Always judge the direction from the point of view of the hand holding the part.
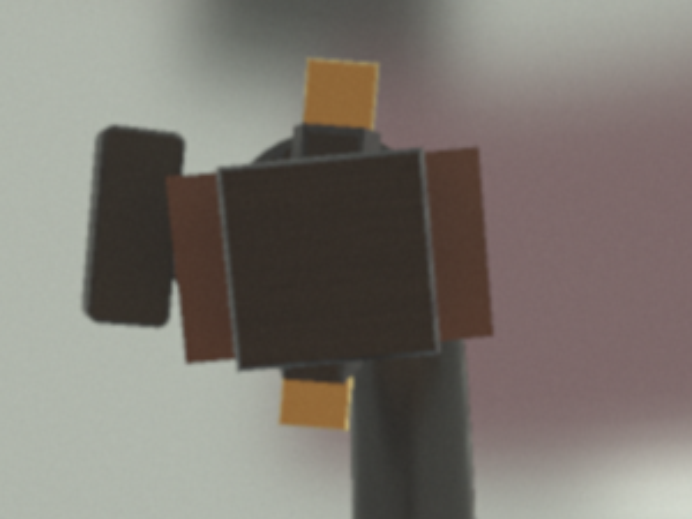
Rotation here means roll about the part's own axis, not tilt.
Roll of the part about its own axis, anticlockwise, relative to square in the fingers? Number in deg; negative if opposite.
-10
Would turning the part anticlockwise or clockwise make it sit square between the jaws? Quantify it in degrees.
anticlockwise, 10°
